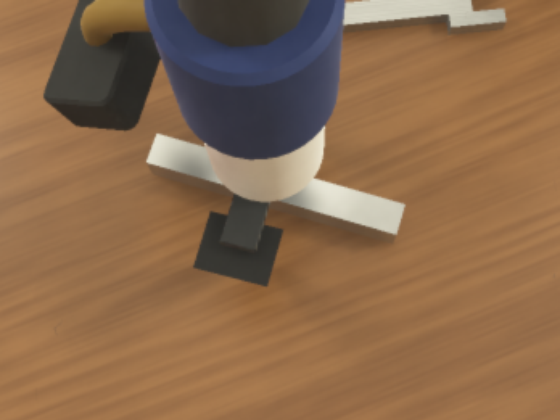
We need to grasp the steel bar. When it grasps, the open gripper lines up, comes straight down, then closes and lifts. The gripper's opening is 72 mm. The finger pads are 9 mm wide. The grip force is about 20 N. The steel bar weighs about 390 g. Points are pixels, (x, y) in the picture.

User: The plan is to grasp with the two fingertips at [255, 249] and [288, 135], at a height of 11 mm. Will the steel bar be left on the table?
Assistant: No.
